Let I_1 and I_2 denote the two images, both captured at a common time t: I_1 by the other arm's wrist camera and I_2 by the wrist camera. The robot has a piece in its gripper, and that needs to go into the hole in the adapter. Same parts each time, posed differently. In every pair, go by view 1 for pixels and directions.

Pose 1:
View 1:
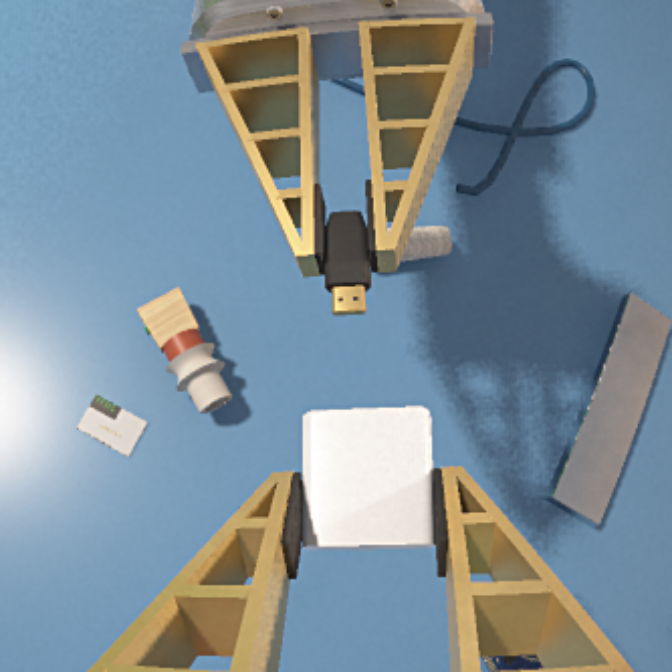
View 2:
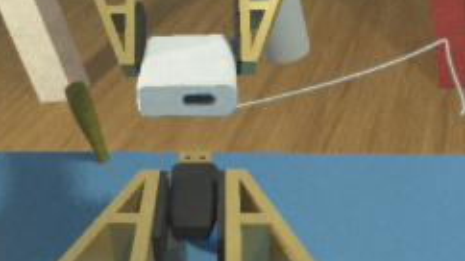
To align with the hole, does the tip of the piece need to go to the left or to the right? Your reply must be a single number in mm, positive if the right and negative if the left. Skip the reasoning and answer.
0.0
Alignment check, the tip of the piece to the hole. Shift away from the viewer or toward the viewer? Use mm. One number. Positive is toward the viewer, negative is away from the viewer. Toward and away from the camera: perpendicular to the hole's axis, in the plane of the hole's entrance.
0.0
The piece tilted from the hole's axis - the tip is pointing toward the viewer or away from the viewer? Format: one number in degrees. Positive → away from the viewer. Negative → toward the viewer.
0
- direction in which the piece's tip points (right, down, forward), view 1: [0.00, 0.98, -0.21]

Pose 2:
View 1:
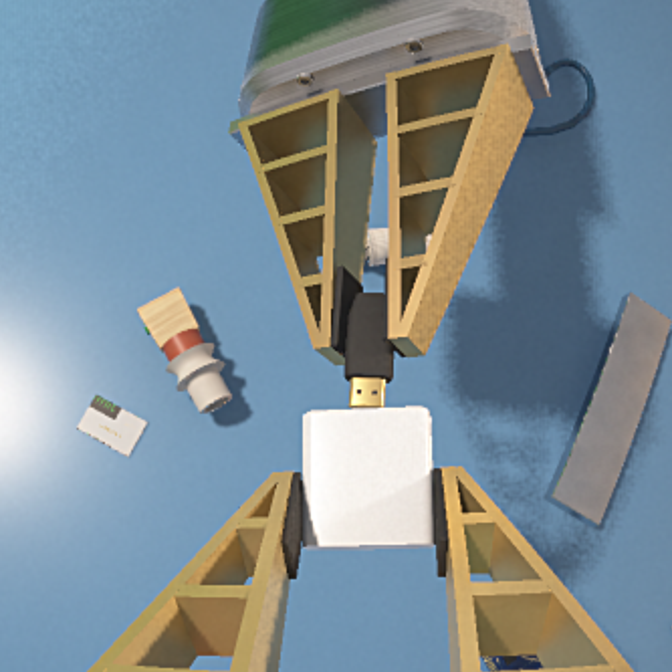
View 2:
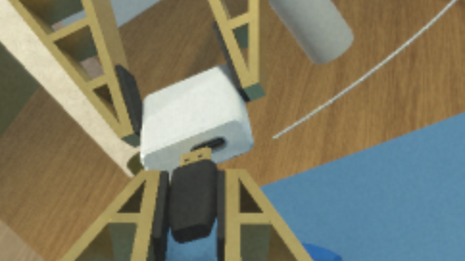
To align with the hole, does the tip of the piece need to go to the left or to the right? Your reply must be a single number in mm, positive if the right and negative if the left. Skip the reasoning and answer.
-3.4
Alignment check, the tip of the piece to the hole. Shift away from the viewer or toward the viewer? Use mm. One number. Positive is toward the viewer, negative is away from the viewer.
-0.7
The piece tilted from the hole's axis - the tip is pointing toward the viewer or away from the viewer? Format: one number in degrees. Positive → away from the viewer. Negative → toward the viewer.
-1
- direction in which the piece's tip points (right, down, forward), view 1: [-0.10, 0.97, -0.22]
